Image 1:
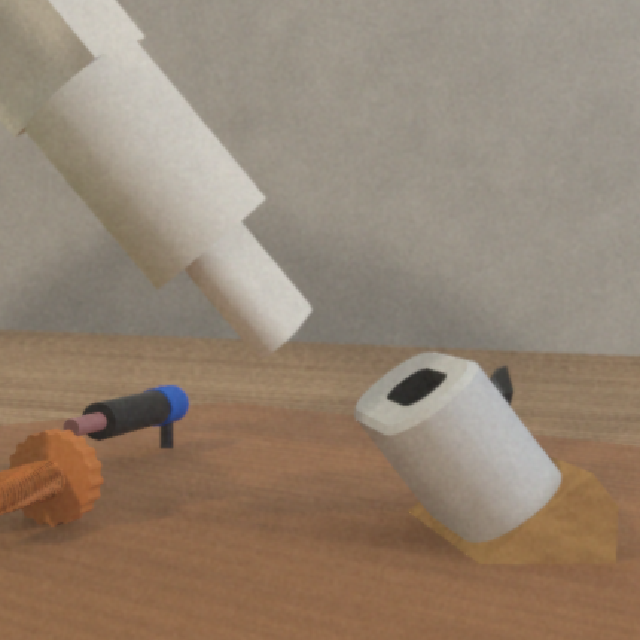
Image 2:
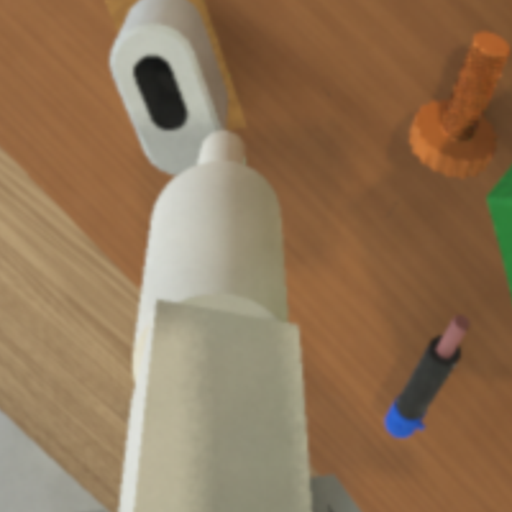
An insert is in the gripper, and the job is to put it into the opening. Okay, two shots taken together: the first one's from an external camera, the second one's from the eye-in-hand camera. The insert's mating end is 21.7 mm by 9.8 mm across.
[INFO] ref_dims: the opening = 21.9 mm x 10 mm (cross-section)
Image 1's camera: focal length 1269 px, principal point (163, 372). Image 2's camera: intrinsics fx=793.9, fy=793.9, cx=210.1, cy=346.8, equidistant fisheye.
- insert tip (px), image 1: (286, 334)
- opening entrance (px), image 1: (415, 386)
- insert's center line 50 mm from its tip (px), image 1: (126, 140)
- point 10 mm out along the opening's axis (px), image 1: (384, 346)
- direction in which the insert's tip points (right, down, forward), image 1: [0.64, 0.76, 0.07]
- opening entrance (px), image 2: (160, 93)
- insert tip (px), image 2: (217, 168)
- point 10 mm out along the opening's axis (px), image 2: (156, 110)
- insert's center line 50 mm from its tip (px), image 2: (212, 311)
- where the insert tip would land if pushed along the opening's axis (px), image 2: (222, 126)
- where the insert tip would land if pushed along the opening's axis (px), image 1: (351, 417)
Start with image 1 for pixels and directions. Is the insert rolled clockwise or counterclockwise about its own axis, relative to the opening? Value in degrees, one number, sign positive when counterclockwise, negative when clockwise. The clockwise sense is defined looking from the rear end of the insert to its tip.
-31
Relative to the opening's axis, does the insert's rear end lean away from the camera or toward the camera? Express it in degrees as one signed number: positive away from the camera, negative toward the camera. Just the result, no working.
2
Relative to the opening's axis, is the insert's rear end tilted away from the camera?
yes
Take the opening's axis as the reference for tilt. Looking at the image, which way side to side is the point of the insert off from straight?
Right
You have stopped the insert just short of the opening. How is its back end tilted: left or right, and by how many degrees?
Left, 2°
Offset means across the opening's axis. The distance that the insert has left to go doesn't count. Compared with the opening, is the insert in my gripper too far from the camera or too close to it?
It's too far from the camera.
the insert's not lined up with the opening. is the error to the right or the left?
to the left
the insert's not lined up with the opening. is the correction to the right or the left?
to the right
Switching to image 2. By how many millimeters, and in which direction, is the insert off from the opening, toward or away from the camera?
6.1 mm away from the camera
